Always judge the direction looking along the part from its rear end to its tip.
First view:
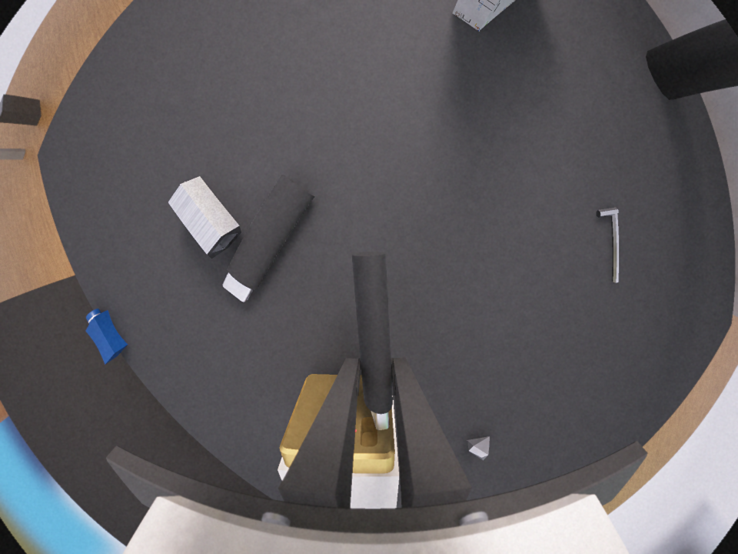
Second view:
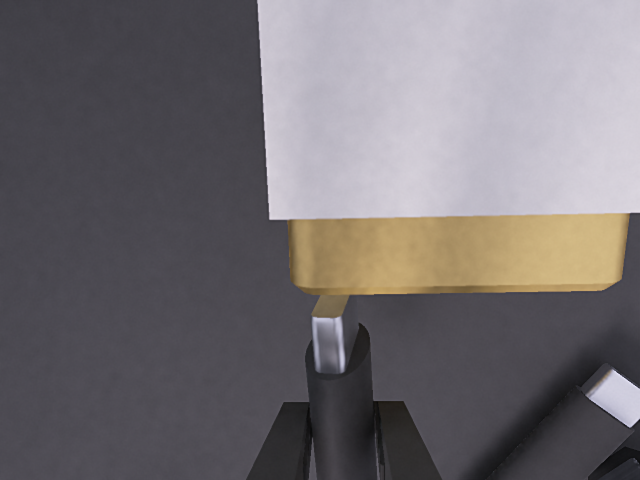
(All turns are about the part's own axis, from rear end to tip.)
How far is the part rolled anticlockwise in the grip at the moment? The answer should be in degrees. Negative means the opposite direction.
11
